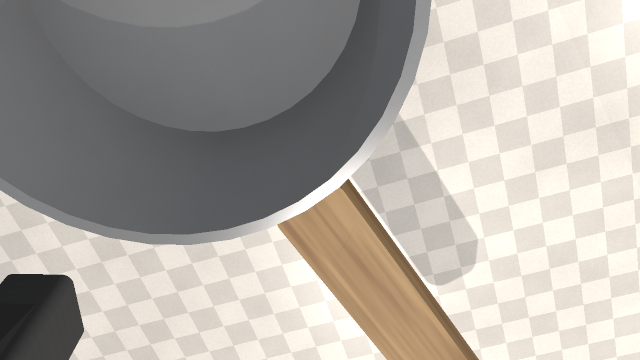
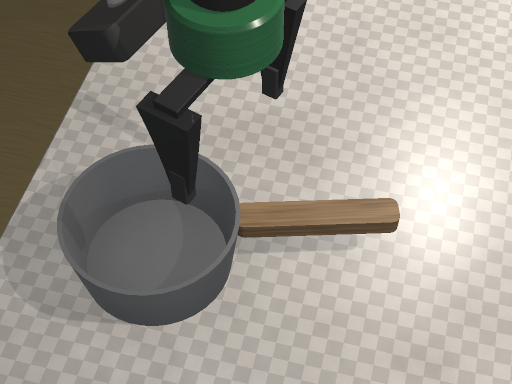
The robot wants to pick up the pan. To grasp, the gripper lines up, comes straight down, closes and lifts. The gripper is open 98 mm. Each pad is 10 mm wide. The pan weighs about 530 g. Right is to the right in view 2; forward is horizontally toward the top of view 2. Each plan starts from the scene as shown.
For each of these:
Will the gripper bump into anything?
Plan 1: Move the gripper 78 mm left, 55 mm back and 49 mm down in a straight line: No.
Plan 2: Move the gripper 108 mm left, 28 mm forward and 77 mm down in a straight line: Yes.
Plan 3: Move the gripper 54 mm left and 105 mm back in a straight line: No.
